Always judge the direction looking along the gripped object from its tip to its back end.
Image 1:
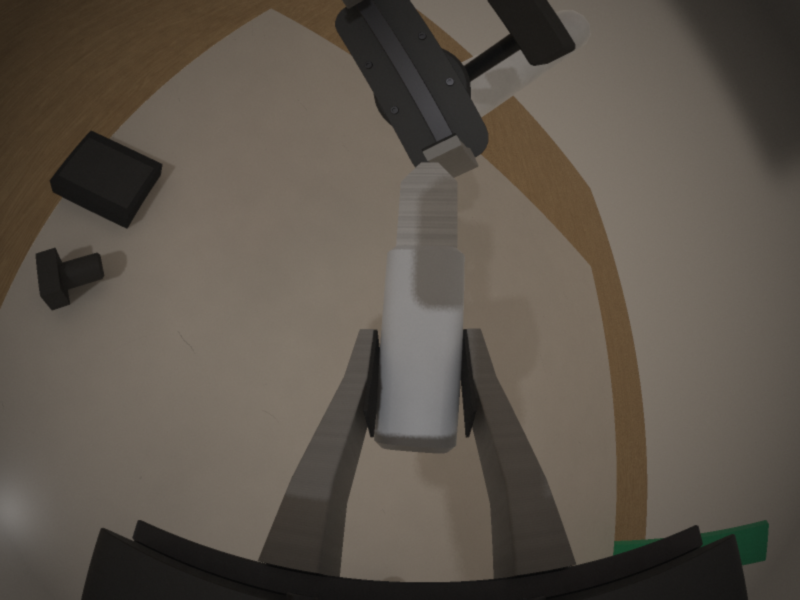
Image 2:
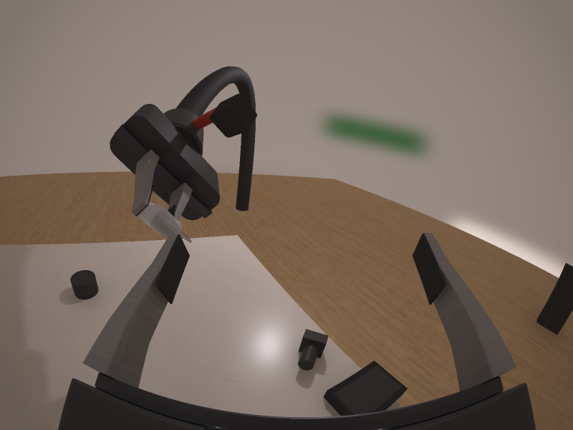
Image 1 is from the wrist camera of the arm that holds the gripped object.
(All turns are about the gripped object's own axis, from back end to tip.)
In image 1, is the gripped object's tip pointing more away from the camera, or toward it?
away
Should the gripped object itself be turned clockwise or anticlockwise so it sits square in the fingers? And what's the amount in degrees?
anticlockwise, 4°
